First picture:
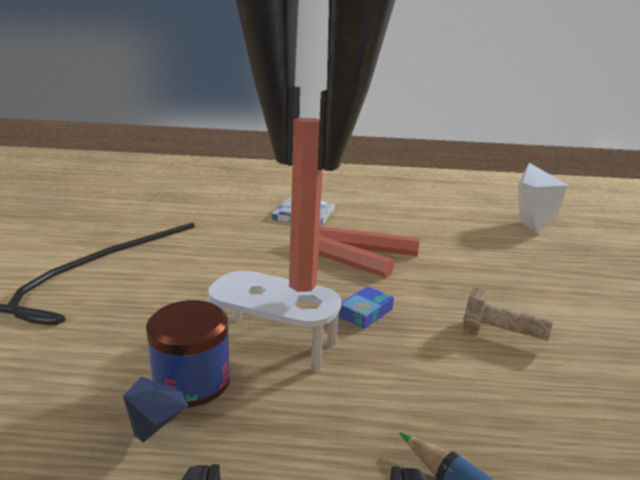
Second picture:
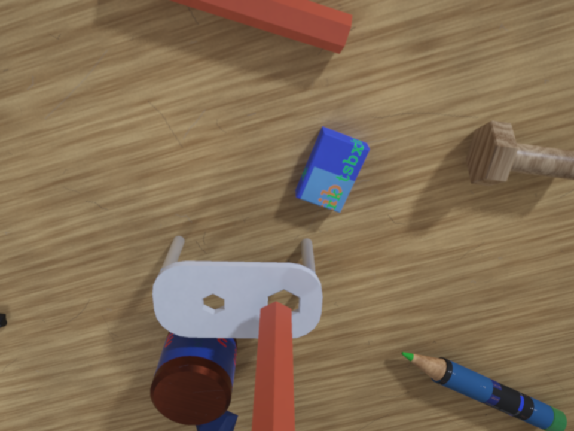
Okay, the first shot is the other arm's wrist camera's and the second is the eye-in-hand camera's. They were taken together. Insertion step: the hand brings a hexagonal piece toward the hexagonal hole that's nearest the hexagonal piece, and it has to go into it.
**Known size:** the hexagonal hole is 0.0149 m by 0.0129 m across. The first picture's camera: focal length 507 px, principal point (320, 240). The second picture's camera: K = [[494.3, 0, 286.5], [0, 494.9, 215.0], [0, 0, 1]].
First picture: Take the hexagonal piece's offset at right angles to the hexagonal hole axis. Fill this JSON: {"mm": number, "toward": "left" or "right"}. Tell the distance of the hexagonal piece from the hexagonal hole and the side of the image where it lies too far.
{"mm": 2.6, "toward": "left"}
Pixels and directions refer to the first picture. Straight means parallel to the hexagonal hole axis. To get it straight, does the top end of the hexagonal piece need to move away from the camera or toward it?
Toward
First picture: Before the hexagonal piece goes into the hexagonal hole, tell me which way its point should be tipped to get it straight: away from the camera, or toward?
Away
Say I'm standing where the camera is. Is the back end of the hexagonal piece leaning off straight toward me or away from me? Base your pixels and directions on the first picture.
Away
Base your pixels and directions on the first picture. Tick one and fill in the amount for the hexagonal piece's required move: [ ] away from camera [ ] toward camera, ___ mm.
Toward camera, 1.6 mm
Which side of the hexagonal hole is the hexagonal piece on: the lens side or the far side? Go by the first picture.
the far side
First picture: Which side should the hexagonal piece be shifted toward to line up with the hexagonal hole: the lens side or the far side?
the lens side
